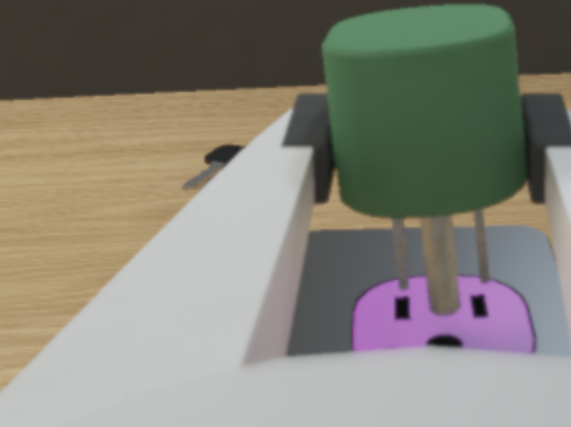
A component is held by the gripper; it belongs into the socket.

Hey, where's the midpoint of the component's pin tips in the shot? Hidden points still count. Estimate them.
[444, 293]
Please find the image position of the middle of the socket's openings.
[442, 323]
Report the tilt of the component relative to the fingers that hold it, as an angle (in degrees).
97 deg
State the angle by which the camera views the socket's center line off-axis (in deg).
59 deg
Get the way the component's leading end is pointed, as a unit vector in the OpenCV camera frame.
[0.10, 0.98, 0.15]
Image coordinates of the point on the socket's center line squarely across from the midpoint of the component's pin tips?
[442, 277]
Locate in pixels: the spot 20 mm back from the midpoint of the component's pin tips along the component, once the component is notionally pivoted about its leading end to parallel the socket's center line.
[444, 173]
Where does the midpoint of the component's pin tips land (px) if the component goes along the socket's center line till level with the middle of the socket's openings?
[444, 341]
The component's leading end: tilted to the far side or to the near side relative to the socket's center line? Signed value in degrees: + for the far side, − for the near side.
-6
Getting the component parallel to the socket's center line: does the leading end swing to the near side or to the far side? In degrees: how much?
Far side, 6 deg
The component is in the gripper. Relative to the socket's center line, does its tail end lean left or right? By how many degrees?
Left, 5 deg
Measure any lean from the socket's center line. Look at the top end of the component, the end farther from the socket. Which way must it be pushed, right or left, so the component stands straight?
Right
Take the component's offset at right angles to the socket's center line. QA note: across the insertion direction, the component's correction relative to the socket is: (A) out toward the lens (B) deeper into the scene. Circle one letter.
B
